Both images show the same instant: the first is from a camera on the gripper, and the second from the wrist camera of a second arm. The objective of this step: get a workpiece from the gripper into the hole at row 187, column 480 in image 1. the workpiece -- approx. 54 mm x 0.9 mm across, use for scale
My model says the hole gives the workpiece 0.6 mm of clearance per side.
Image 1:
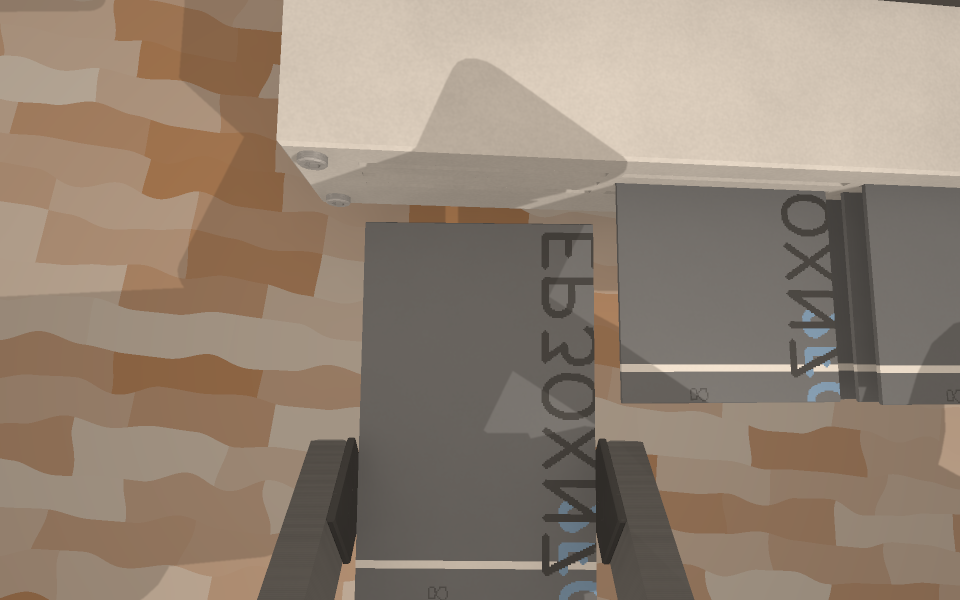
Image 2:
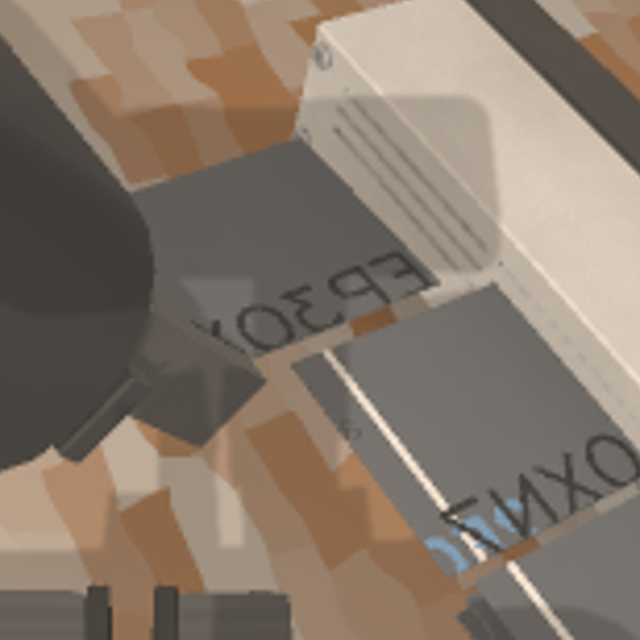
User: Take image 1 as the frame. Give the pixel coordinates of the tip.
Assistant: [479, 223]
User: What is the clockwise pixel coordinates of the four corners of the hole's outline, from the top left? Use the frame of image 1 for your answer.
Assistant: [366, 181], [590, 190], [587, 193], [368, 184]
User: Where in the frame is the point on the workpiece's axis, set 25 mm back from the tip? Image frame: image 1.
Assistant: [478, 328]
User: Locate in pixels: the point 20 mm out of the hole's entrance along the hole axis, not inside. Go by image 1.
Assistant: [480, 268]
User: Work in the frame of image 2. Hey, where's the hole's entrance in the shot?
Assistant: [401, 204]
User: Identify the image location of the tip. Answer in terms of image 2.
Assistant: [367, 207]
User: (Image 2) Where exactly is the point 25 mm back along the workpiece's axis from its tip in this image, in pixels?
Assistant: [272, 241]
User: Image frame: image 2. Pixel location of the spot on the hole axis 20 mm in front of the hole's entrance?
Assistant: [328, 230]
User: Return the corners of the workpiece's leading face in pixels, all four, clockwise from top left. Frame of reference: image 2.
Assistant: [304, 140], [437, 277], [436, 280], [304, 143]
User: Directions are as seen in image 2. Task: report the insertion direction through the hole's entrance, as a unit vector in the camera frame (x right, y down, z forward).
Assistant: [0.87, -0.26, 0.41]
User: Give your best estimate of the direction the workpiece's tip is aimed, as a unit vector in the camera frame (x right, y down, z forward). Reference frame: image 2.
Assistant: [0.88, -0.28, 0.39]
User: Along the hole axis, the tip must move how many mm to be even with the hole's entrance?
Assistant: 10 mm
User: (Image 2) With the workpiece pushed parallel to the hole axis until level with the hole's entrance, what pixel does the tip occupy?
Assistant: [402, 195]
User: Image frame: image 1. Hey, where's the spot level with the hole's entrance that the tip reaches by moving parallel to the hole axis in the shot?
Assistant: [479, 184]
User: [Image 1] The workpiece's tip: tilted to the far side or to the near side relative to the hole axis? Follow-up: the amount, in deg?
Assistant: 1° to the near side
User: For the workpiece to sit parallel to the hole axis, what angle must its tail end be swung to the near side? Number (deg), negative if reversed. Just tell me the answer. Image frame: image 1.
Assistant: 1
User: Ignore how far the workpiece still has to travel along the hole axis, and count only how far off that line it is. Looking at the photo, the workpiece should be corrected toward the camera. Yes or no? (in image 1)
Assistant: No
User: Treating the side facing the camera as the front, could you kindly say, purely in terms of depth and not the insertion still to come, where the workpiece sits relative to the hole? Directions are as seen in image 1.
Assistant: In front of it
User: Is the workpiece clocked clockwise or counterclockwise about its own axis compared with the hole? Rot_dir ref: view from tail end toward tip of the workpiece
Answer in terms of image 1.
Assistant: counterclockwise
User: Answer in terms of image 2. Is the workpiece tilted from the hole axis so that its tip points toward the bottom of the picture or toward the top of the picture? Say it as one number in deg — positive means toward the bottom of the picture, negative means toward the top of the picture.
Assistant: -1
